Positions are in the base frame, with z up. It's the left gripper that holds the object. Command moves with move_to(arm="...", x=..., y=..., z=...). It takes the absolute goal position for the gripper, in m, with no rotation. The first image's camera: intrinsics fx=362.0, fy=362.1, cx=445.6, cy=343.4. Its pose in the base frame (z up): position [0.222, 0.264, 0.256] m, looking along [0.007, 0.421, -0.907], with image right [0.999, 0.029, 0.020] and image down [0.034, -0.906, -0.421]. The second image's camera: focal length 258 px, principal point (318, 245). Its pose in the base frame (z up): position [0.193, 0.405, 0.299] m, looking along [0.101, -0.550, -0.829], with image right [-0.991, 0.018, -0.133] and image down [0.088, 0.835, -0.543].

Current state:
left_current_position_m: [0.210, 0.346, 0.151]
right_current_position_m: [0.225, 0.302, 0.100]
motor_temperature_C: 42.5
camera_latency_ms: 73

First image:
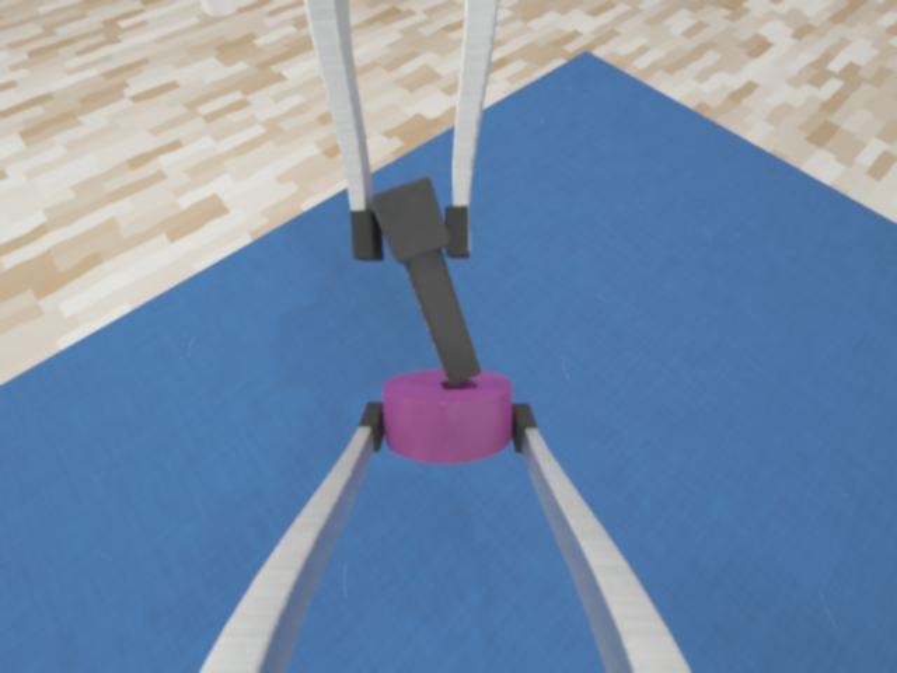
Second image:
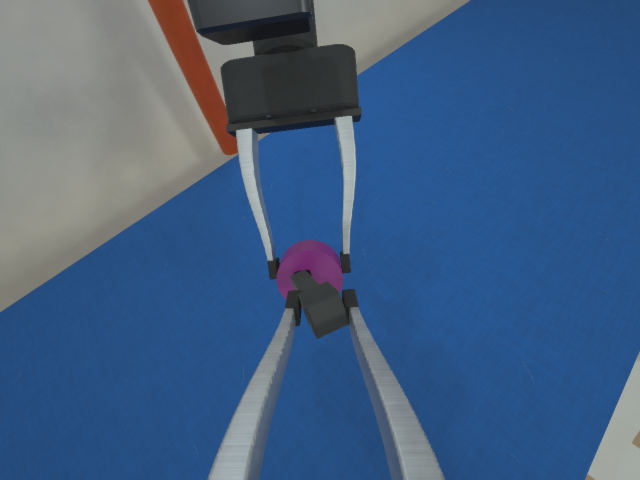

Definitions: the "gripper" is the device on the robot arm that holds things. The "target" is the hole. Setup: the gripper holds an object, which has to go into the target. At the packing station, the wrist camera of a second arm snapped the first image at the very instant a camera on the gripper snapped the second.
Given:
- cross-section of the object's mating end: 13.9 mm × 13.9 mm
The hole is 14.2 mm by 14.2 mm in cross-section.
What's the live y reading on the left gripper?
0.346 m
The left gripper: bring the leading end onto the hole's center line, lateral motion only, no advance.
move_to(arm="left", x=0.208, y=0.347, z=0.150)
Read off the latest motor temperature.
42.5 C
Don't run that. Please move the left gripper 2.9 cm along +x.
move_to(arm="left", x=0.239, y=0.346, z=0.151)
